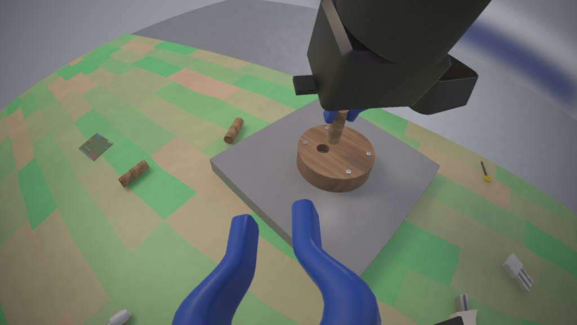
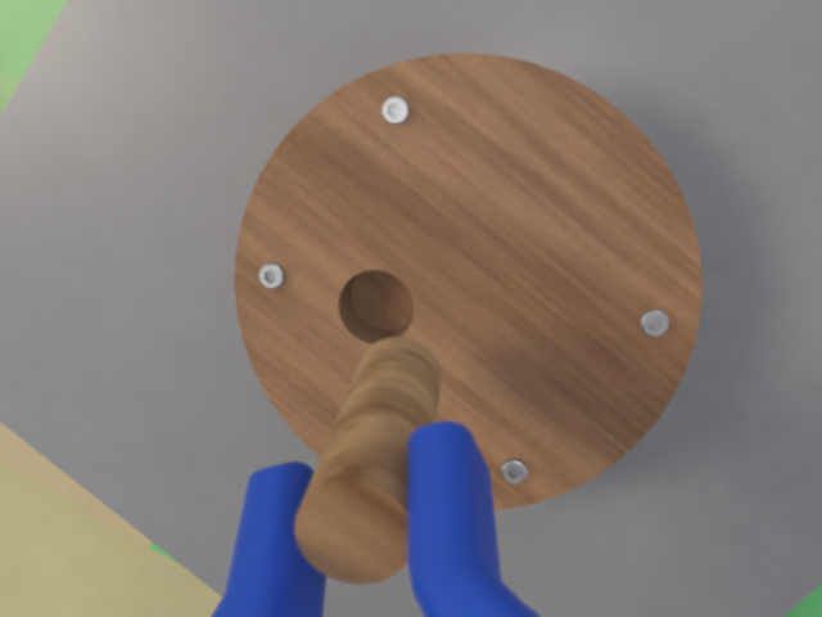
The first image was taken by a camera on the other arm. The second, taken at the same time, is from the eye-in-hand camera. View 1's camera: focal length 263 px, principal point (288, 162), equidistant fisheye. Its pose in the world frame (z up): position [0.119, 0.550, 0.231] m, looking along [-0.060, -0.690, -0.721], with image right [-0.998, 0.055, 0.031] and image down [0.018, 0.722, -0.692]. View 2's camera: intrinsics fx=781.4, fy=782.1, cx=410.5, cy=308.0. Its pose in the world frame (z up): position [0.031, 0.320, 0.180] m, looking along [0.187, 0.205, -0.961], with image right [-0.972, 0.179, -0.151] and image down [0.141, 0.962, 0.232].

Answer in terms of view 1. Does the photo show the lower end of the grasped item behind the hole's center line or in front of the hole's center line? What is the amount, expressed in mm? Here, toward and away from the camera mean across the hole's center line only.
6 mm in front

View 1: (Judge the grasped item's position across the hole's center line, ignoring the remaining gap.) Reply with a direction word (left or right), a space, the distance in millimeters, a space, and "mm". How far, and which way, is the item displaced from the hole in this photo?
right 8 mm

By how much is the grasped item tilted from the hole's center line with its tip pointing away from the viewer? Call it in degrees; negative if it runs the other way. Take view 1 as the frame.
6.2

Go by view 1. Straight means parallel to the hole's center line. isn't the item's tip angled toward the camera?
no

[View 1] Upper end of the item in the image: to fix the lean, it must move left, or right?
left

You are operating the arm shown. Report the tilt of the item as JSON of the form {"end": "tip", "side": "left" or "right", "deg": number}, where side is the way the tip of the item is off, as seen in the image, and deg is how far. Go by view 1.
{"end": "tip", "side": "left", "deg": 3.1}
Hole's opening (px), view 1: (323, 148)
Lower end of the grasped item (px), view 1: (332, 139)
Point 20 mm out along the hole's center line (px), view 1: (325, 134)
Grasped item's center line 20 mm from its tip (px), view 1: (336, 125)
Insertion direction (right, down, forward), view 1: [-0.03, 0.69, 0.72]
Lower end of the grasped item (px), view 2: (399, 375)
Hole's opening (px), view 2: (375, 307)
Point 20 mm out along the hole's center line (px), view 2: (351, 336)
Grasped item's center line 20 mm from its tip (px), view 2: (382, 436)
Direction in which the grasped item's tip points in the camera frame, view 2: [0.11, -0.34, 0.93]
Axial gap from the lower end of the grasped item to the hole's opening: 20 mm
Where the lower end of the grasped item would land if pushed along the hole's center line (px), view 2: (417, 342)
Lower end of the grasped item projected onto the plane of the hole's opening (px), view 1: (330, 153)

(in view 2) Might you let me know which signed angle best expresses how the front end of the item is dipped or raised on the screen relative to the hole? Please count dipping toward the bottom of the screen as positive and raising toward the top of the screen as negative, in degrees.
-6.5°
